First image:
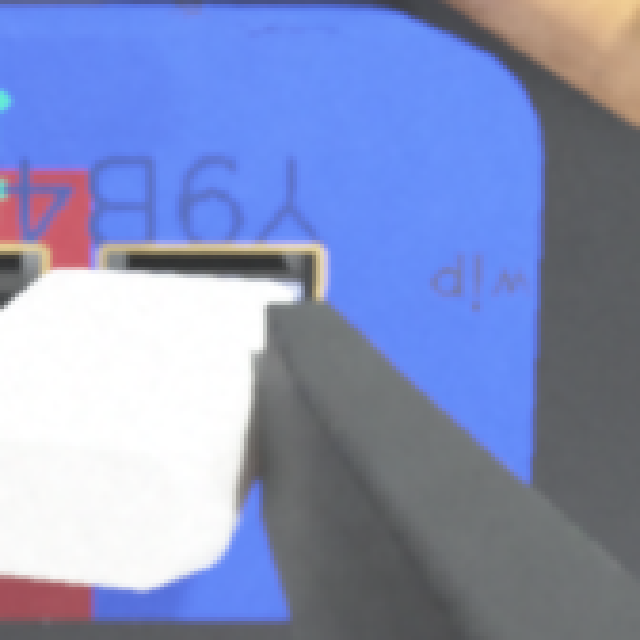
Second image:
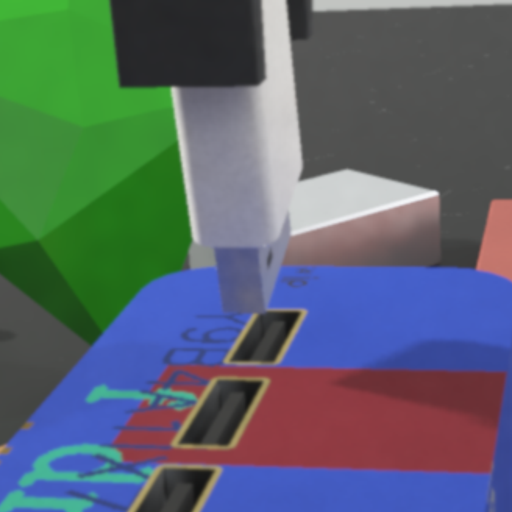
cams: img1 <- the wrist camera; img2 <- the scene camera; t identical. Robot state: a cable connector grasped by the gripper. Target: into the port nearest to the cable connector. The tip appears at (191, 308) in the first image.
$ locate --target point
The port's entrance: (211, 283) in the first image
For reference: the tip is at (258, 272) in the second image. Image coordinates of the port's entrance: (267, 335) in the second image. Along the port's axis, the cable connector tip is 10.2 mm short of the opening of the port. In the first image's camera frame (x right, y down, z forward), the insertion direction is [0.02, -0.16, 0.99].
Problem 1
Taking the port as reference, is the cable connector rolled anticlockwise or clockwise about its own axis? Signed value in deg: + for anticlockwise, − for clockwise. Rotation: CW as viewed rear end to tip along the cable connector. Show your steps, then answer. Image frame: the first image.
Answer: Across its tip, its midline runs from (85, 301) to (301, 315)
Matched to the port, that would run from (85, 301) to (301, 315)
So it's rolled about 0°
Answer: 0

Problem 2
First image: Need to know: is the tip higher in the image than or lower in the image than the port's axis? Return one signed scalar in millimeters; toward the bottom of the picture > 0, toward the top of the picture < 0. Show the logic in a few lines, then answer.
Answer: Tip at (191, 308), port at (211, 283)
Gap along the axis ≈ 10.2 mm
Pushed straight in, it lands at (184, 282)
Its miss has a component of 0.8 px toward the top of the picture
Scale that way ≈ 10.09 px/mm
Offset = 0.8 / 10.09 = 0.1 mm
Answer: -0.1

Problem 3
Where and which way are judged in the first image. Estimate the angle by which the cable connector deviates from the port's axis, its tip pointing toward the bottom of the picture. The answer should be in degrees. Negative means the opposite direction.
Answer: -1

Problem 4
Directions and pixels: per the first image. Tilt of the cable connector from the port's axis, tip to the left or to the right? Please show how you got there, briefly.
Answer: Tip at (191, 308)
50 mm back along its center line: (31, 506)
If it were straight, that would be at (242, 507)
The difference has a component of 209.7 px to the left
At about 15.93 px/mm, that's 209.7 / 15.93 = 13.2 mm
Its rear end leans asin(13.2 / 50) = 15° that way, so its tip points to the right
Answer: Right

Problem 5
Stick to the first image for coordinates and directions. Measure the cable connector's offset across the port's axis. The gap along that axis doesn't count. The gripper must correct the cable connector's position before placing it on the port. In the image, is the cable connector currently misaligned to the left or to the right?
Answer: To the left

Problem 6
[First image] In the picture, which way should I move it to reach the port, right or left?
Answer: right
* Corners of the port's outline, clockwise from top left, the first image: (105, 251), (317, 250), (316, 315), (105, 316)
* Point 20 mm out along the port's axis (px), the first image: (228, 338)
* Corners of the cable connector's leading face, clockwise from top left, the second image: (251, 233), (291, 234), (265, 315), (222, 314)
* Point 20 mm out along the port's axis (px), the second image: (258, 199)
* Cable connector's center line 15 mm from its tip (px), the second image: (246, 178)
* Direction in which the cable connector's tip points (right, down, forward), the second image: [0.08, 0.87, 0.49]
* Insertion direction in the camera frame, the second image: [0.05, 0.97, 0.25]
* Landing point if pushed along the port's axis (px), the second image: (262, 342)

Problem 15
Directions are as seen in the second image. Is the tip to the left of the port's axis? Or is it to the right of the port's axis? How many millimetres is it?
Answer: Left, 0.7 mm
